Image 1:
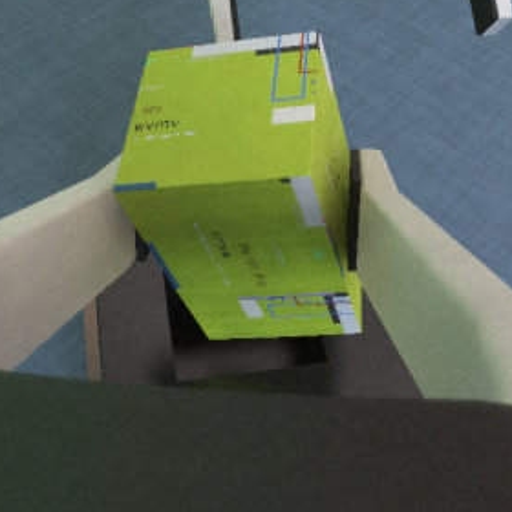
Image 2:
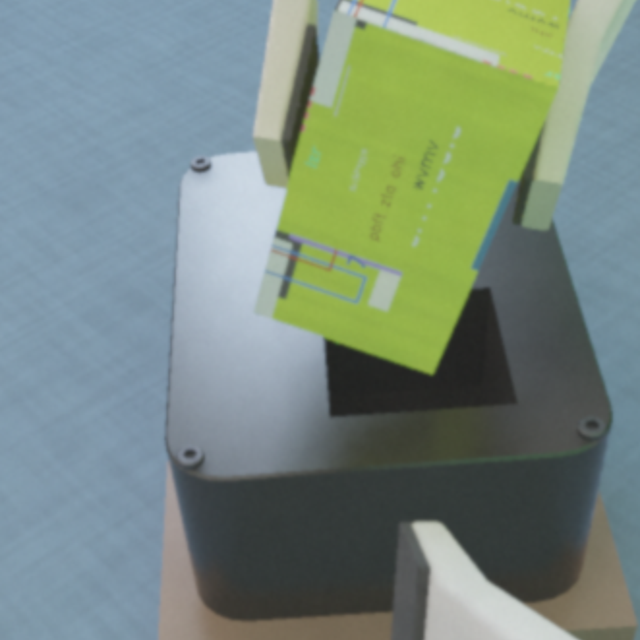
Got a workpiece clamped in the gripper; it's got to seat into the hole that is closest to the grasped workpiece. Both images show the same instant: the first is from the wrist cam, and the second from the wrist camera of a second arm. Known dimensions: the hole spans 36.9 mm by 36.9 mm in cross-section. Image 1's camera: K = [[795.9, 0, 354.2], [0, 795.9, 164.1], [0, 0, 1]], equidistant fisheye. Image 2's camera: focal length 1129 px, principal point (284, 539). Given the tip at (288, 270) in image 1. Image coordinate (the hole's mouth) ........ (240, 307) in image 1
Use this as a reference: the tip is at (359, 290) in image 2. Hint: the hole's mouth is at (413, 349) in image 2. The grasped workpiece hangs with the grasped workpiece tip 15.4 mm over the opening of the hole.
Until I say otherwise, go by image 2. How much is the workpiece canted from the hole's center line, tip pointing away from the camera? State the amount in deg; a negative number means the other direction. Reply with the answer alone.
-1
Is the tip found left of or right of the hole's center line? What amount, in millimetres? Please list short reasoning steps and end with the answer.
Tip at (359, 290), hole at (413, 349)
Gap along the axis ≈ 15.4 mm
Pushed straight in, it lands at (361, 351)
Its miss has a component of 52.5 px left
Scale that way ≈ 4.85 px/mm
Offset = 52.5 / 4.85 = 10.8 mm
Answer: 10.8 mm left
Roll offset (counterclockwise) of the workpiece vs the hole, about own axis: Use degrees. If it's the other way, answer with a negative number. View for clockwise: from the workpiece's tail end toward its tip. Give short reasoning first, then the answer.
Across its tip, its midline runs from (274, 261) to (444, 319)
Matched to the hole, that would run from (272, 275) to (444, 305)
So it's rolled about 15° clockwise
Answer: -15
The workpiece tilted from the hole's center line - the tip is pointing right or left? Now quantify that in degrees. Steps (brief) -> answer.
Tip at (359, 290)
50 mm back along its center line: (444, 48)
If it were straight, that would be at (352, 41)
The difference has a component of 91.9 px right
At about 6.15 px/mm, that's 91.9 / 6.15 = 14.9 mm
Its tail end leans asin(14.9 / 50) = 17° that way, so its tip points left
Answer: 17° left
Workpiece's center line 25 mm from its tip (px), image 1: (262, 210)
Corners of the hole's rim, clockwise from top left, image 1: (160, 255), (297, 241), (328, 361), (177, 381)
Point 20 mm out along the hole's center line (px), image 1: (243, 262)
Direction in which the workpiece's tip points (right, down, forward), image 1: [0.15, 0.62, 0.77]
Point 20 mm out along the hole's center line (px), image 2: (415, 269)
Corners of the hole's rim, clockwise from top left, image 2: (320, 299), (490, 286), (518, 404), (329, 417)
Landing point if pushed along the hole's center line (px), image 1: (283, 304)
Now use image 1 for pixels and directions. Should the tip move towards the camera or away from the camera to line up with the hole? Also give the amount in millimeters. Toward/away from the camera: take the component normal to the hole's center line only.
2.2 mm towards
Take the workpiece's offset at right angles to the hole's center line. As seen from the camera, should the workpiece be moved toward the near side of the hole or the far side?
near
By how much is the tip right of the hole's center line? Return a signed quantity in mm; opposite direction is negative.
10.6
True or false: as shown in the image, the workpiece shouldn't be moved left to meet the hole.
False
